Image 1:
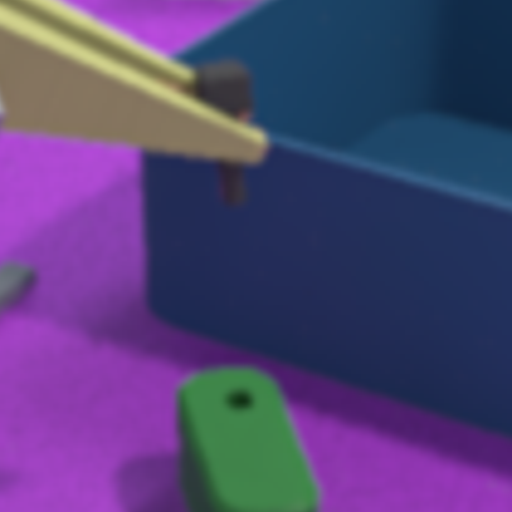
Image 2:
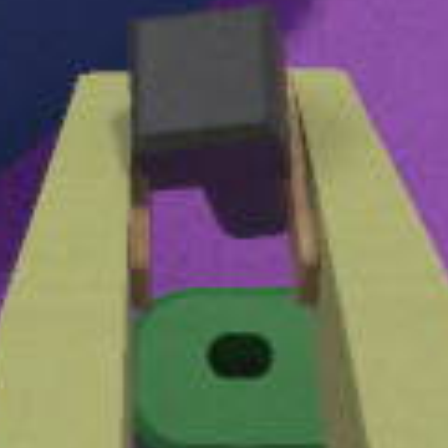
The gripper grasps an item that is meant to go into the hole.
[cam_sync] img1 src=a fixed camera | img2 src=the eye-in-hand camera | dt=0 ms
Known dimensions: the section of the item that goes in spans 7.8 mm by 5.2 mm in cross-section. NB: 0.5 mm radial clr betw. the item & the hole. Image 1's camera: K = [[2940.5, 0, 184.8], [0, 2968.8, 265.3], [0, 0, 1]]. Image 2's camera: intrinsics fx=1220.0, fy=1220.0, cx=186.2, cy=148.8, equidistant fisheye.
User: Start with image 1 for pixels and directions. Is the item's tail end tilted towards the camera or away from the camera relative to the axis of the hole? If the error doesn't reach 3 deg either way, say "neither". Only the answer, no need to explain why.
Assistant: away

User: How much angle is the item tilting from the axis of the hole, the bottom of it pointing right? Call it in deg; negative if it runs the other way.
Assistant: 4

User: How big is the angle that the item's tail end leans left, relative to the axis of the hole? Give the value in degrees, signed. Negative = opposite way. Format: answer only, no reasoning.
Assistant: 4
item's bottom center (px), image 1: (233, 200)
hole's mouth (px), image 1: (239, 399)
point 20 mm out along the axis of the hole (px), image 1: (236, 324)
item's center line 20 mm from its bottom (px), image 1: (225, 114)
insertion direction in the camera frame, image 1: [0.03, 0.88, 0.48]
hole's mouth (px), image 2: (240, 355)
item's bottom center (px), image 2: (257, 211)
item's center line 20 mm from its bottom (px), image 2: (224, 129)
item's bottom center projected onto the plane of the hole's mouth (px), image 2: (241, 355)
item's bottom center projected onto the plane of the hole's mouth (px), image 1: (239, 399)
